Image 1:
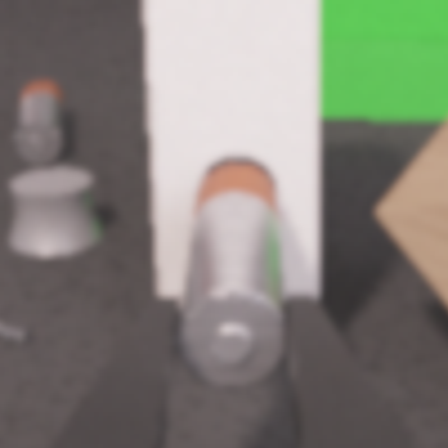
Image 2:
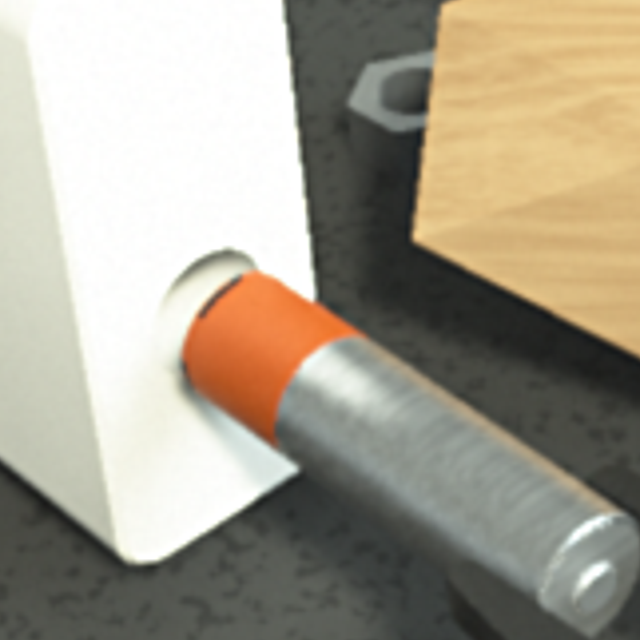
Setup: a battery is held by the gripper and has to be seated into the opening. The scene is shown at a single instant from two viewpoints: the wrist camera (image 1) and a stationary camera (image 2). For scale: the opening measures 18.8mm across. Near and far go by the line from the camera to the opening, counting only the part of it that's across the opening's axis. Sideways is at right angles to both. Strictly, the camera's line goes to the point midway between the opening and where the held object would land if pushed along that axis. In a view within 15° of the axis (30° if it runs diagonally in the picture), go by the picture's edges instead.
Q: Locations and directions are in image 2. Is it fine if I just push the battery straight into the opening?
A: Yes. It's lined up and straight, so slide it straight in.
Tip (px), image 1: (236, 202)
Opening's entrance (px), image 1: (237, 193)
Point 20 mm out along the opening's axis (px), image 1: (236, 226)
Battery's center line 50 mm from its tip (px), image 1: (233, 302)
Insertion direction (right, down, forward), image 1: [-0.02, -0.37, 0.93]
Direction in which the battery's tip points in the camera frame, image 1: [-0.02, -0.37, 0.93]
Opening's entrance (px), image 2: (207, 312)
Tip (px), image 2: (234, 333)
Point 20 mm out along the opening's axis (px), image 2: (307, 382)
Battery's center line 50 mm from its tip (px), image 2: (501, 522)
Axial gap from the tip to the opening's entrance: 5.8 mm
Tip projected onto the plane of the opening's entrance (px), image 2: (206, 313)
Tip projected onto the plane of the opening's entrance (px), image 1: (236, 193)
